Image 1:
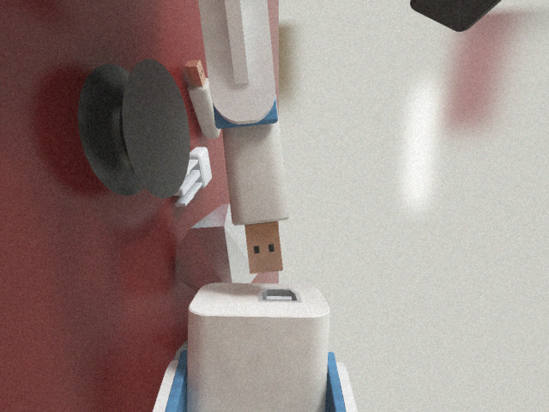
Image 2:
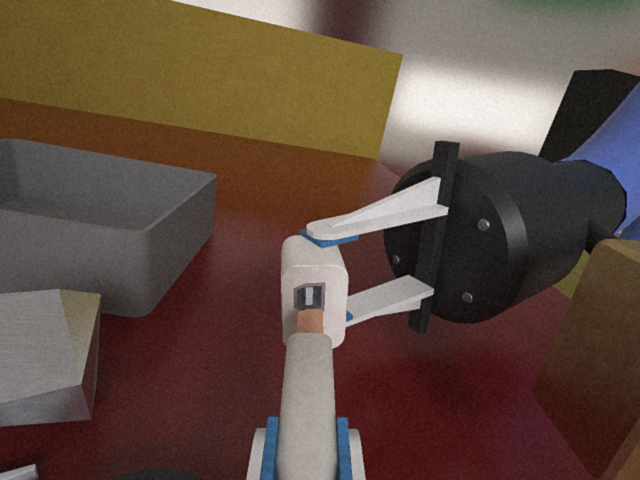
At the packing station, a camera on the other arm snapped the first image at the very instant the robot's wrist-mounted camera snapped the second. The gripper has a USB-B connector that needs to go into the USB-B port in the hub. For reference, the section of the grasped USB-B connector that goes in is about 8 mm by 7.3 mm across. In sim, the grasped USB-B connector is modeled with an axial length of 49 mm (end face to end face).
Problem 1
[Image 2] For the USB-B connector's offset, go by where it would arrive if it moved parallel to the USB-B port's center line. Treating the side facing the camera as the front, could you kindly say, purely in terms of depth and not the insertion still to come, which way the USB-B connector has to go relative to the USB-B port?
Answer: Toward the front
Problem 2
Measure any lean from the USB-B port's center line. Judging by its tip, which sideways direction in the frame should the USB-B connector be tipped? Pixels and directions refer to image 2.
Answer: Left
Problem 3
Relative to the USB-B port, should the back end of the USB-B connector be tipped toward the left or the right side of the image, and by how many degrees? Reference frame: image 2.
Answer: Toward the right side, 5.6 degrees
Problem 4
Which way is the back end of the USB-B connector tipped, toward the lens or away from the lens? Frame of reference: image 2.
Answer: Away from the lens
